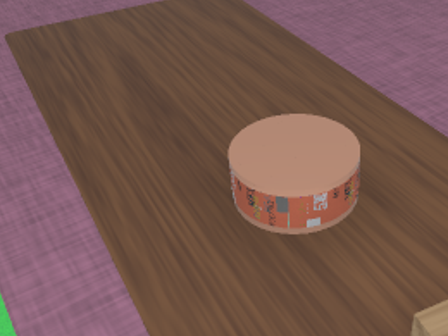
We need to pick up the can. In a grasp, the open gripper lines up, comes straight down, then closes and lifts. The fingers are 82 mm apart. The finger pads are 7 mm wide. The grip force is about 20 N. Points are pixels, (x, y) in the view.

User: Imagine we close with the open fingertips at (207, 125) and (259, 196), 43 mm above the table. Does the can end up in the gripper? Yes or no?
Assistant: No
